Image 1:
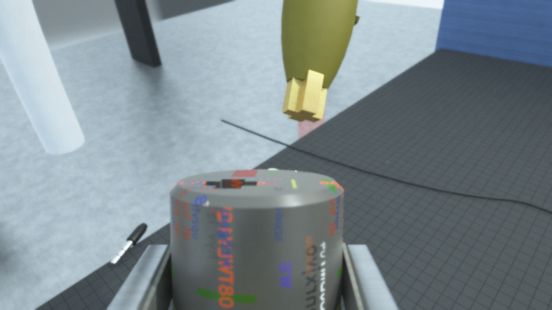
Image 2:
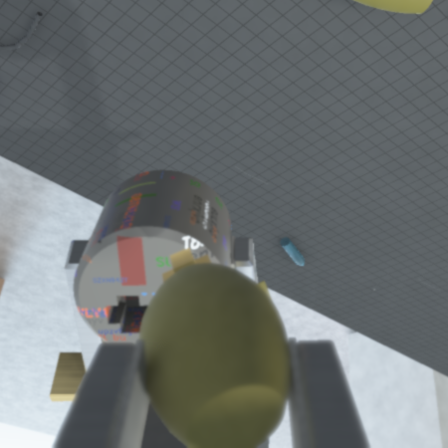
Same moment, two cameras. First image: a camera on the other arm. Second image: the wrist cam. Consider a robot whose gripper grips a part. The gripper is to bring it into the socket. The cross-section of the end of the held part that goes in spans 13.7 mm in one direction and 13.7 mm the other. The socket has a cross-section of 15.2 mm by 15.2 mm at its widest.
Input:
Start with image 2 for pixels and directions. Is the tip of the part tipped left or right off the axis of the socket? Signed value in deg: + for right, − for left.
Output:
-6

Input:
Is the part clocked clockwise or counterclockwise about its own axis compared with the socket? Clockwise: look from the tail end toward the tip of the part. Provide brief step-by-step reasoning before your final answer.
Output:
Across its tip, its midline runs from (167, 281) to (209, 263)
Matched to the socket, that would run from (165, 274) to (211, 270)
So it's rolled about 19° counterclockwise
Answer: Counterclockwise

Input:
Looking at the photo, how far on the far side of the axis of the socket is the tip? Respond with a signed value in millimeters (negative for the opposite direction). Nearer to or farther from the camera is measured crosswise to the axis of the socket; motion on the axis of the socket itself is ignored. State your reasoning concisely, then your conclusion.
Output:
Image 2: tip at (188, 272), socket at (129, 314)
Image 1: tip at (301, 116), socket at (230, 183)
Let g be the gap along the axis, d the offset away from image 2's camera, and s the offset to the right in image 2
s ≈ 14.9 mm
In image 2 it looks -14.8 mm out along the axis: 0.62 g + 0.78 d - 0.04 s = -14.8
In image 1 it looks 23.8 mm out along the axis: 0.98 g - 0.16 d - 0.06 s = 23.8
Solving: g = 19.7 mm, d = -33.8 mm
Answer: -33.8

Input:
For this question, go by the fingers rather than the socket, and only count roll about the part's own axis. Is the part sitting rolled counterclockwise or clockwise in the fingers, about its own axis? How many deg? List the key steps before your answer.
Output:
Across its tip, its midline runs from (167, 281) to (209, 263)
Square in the fingers, that would run from (165, 274) to (211, 271)
So it's rolled about 21° counterclockwise
Answer: 21° counterclockwise

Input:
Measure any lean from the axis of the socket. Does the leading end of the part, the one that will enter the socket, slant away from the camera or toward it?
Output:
away
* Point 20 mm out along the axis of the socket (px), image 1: (229, 113)
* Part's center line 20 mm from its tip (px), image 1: (310, 66)
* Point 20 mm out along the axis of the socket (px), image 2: (119, 355)
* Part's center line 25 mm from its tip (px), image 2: (197, 300)
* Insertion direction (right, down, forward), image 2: [0.00, -0.42, 0.91]
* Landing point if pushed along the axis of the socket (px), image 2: (193, 237)
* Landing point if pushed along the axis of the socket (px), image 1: (301, 169)
